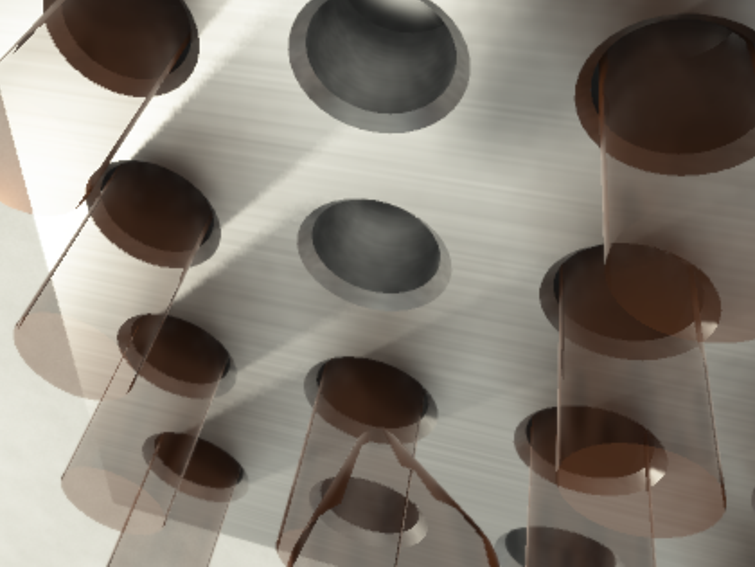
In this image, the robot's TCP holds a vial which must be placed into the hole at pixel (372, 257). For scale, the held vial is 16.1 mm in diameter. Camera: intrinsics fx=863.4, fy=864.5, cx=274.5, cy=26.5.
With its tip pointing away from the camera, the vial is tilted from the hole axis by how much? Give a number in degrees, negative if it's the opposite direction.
22
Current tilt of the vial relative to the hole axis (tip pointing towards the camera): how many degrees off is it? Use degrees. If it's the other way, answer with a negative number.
-22
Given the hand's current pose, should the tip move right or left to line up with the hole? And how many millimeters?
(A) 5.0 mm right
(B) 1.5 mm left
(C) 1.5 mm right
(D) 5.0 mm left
D
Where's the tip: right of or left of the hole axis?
Right
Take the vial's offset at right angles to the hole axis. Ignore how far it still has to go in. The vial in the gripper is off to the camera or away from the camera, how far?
To the camera, 15.0 mm.
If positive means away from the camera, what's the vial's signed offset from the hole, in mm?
-15.0 mm
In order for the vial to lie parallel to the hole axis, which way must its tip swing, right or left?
Right
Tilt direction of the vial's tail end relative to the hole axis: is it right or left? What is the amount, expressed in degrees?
12 deg right
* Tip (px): (377, 448)
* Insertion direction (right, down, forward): [0.28, -0.53, 0.80]
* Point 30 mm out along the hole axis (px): (319, 466)
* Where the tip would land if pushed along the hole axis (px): (429, 187)
